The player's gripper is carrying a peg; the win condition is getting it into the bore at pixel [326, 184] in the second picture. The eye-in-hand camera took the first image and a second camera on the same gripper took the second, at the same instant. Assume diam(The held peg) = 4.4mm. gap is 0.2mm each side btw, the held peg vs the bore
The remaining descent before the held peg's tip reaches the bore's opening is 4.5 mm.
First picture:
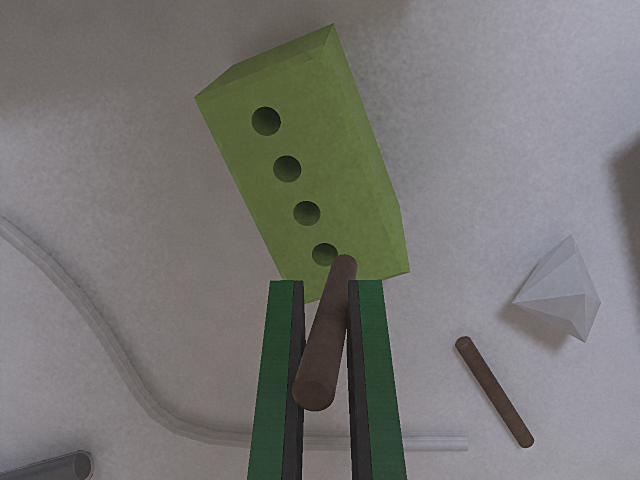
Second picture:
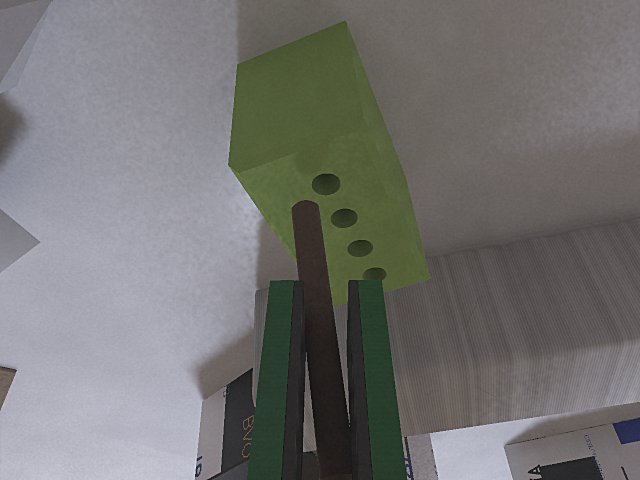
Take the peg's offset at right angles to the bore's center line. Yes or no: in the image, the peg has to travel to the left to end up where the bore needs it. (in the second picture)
No
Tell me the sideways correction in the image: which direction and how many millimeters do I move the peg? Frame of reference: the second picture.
Right, 3.6 mm
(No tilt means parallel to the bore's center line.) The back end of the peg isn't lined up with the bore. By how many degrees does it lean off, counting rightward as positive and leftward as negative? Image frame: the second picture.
+3°
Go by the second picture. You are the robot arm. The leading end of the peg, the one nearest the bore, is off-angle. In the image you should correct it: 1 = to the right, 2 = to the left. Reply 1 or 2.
1
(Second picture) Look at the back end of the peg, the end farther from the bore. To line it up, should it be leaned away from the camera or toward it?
Toward it
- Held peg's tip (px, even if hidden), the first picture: (344, 265)
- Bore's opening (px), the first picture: (325, 254)
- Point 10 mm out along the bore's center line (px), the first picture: (321, 284)
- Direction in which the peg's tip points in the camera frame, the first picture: [0.11, -0.28, 0.95]
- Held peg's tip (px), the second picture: (304, 206)
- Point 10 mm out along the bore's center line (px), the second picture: (330, 228)
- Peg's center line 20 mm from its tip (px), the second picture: (319, 323)
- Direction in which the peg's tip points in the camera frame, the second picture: [-0.12, -0.84, 0.54]
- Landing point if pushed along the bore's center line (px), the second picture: (303, 187)
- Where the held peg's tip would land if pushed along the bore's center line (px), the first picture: (345, 253)
